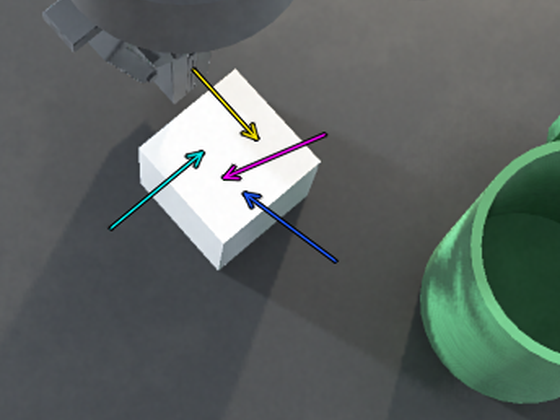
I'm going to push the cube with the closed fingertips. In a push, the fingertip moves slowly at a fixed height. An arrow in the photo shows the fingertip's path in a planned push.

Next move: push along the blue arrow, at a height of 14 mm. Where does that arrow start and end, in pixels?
From (335, 261) to (245, 193)

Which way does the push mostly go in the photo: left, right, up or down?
left

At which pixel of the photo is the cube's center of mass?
(226, 172)

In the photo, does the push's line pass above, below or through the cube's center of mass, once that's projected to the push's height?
Through it

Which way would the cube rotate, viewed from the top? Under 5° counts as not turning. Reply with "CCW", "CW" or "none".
none
